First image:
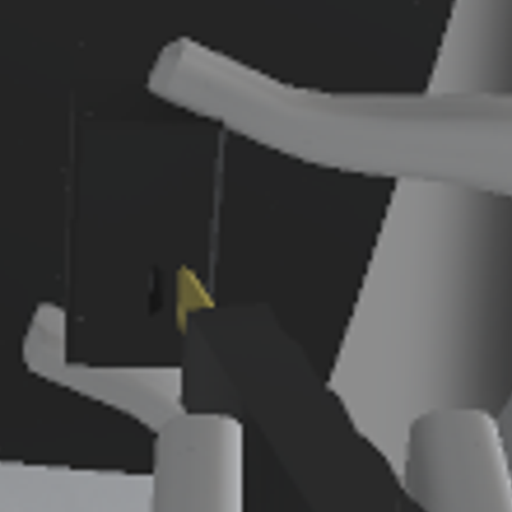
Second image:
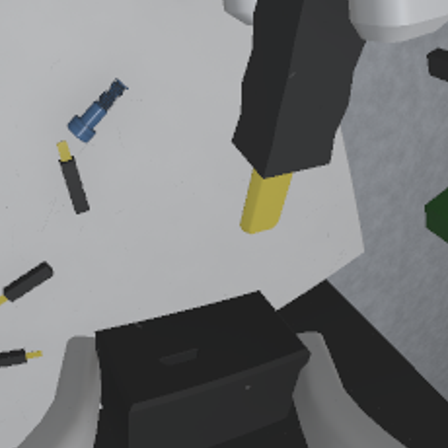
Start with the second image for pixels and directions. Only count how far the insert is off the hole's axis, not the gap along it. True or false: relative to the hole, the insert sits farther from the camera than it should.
True

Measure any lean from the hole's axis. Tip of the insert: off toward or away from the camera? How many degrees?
Away, 10°

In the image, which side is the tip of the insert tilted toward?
Left

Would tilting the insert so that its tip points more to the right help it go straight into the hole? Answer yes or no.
yes

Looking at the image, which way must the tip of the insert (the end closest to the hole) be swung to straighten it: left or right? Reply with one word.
right

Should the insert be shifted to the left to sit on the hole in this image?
Yes
